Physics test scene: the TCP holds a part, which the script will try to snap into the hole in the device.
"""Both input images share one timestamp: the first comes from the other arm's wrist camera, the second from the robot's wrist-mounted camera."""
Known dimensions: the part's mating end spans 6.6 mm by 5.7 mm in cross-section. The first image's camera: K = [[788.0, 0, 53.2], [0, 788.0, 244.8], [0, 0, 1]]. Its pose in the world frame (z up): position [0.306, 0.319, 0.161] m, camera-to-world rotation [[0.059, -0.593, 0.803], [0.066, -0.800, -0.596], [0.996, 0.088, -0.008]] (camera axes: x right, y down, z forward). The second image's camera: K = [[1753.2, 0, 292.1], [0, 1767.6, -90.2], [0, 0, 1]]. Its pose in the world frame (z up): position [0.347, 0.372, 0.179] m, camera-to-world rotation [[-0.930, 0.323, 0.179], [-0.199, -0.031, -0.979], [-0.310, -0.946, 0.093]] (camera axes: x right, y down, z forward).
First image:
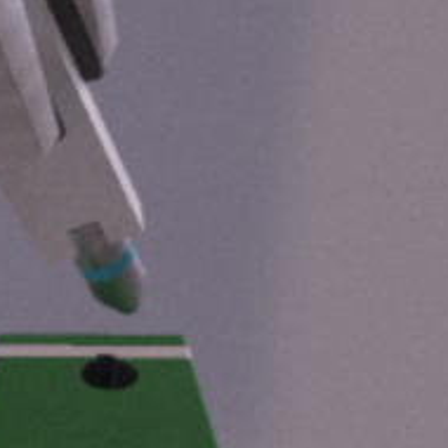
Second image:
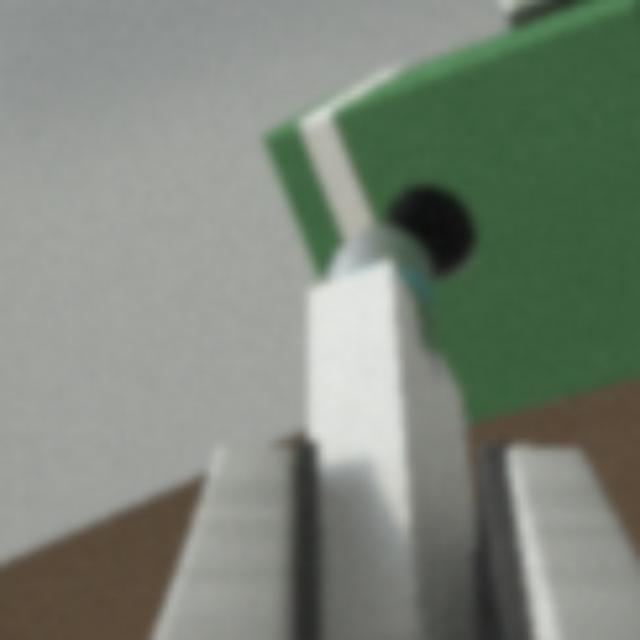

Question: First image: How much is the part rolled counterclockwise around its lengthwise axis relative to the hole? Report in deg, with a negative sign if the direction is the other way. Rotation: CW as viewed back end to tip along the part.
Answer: -3
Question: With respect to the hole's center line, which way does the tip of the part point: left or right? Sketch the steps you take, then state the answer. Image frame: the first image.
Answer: Tip at (130, 306)
10 mm back along its center line: (93, 235)
If it were straight, that would be at (135, 216)
The difference has a component of 40.2 px left
At about 10.25 px/mm, that's 40.2 / 10.25 = 3.9 mm
Its back end leans asin(3.9 / 10) = 23° that way, so its tip points right
=> right
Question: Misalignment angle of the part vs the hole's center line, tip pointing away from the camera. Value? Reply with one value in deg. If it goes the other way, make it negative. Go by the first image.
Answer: 17
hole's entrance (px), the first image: (108, 373)
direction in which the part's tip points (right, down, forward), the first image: [0.41, 0.73, 0.54]
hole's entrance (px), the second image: (430, 231)
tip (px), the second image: (379, 238)
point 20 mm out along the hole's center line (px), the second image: (311, 334)
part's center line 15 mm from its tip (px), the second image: (389, 402)
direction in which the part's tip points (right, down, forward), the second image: [0.01, -0.41, 0.91]
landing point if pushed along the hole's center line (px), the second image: (424, 202)
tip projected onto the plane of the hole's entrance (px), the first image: (126, 375)
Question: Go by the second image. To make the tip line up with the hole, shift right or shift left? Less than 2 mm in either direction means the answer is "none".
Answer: none
